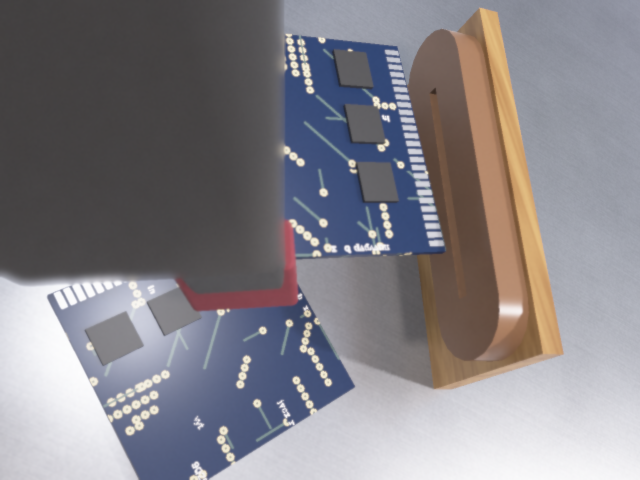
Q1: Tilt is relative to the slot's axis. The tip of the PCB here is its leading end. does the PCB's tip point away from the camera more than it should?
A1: yes

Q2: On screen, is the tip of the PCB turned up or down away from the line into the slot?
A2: up

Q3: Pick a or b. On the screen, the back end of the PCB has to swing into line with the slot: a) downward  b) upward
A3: b

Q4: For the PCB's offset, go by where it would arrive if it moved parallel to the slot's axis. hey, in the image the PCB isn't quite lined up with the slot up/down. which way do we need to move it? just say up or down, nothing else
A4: down
